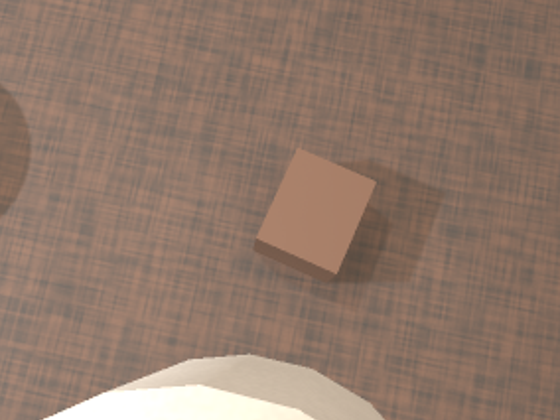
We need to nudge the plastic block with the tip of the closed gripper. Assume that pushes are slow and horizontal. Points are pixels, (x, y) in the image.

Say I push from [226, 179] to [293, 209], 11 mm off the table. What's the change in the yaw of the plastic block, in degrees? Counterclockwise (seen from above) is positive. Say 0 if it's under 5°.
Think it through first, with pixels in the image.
In the image, it goes mostly right.
The center of mass is at [312, 217].
The push's line passes through the center of mass.
Pushing right, through the center of mass, slides it with almost no turn.
Answer: 0
